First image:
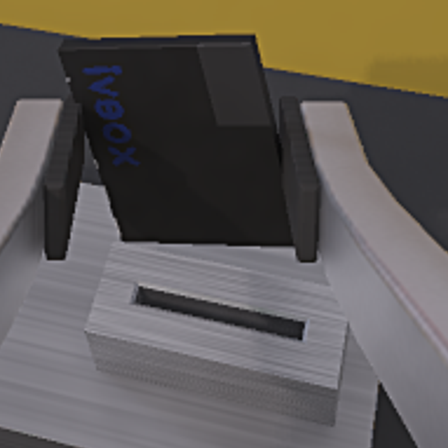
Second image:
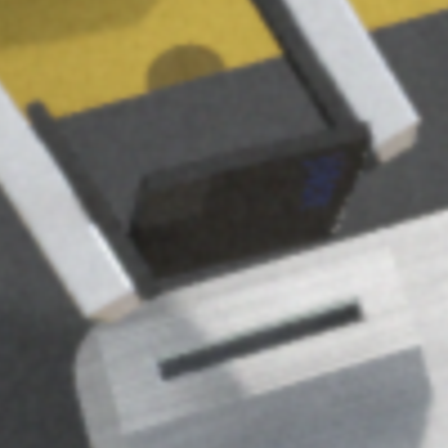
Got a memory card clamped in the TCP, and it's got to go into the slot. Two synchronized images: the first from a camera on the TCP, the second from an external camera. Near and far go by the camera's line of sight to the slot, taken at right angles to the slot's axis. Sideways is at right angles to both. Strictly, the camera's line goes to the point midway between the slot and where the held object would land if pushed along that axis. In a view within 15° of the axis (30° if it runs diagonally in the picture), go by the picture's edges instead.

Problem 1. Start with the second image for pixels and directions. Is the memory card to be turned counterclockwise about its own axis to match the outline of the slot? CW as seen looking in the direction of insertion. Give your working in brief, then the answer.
Across its bottom, its midline runs from (122, 279) to (330, 229)
Matched to the slot, that would run from (121, 275) to (331, 233)
So it's rolled about 3° counterclockwise
Answer: no
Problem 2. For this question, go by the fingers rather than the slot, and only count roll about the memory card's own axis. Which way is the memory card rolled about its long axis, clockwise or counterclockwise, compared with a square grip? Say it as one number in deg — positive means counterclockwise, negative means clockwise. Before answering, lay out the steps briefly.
Across its bottom, its midline runs from (122, 279) to (330, 229)
Square in the fingers, that would run from (133, 303) to (319, 206)
So it's rolled about 14° clockwise
Answer: -14
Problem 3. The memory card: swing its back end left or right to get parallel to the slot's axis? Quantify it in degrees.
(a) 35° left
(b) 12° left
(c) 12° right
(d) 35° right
b
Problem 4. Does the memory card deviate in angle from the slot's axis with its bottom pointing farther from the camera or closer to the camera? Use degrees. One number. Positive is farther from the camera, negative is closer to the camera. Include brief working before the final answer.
Bottom at (227, 254)
30 mm back along its center line: (257, 161)
If it were straight, that would be at (176, 113)
The difference has a component of 61.7 px closer to the camera
At about 8.1 px/mm, that's 61.7 / 8.1 = 7.6 mm
Its back end leans asin(7.6 / 30) = 15° that way, so its bottom points farther from the camera
Answer: 15
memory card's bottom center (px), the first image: (210, 239)
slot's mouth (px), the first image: (218, 310)
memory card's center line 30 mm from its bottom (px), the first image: (157, 54)
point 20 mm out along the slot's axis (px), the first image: (210, 242)
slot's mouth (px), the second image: (259, 339)
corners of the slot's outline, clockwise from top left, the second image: (155, 360), (356, 300), (361, 318), (160, 379)
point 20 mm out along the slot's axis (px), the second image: (229, 258)
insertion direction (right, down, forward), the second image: [-0.04, 0.48, 0.88]
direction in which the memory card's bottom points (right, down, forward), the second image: [-0.32, 0.32, 0.89]
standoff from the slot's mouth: 20.9 mm
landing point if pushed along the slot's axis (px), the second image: (258, 338)
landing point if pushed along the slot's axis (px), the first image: (218, 311)
